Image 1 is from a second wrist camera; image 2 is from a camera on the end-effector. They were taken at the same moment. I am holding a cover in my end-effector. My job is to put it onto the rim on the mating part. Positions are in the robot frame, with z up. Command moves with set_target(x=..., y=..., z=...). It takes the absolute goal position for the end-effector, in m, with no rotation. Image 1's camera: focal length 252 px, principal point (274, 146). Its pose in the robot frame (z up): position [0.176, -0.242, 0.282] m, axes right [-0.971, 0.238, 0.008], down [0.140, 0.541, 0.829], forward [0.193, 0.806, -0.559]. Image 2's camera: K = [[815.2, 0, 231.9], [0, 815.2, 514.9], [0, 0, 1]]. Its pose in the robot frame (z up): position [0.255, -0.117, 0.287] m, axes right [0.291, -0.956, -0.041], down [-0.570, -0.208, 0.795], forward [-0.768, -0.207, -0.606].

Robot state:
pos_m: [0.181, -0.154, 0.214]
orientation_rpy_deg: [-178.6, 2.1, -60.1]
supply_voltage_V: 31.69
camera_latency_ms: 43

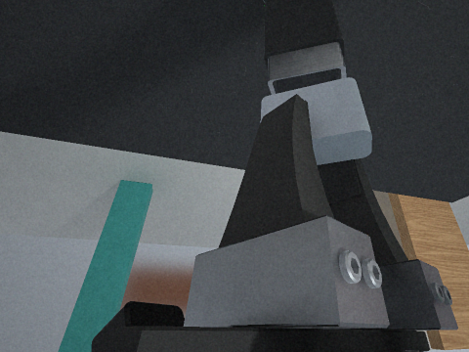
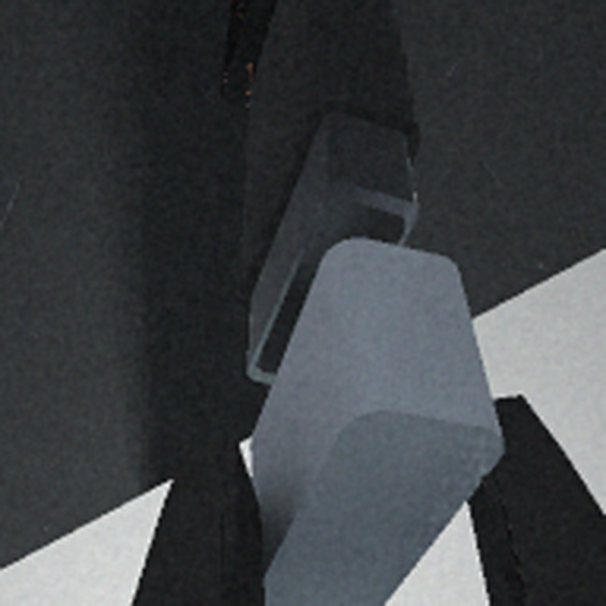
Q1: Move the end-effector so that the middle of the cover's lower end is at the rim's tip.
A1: set_target(x=0.181, y=-0.152, z=0.199)
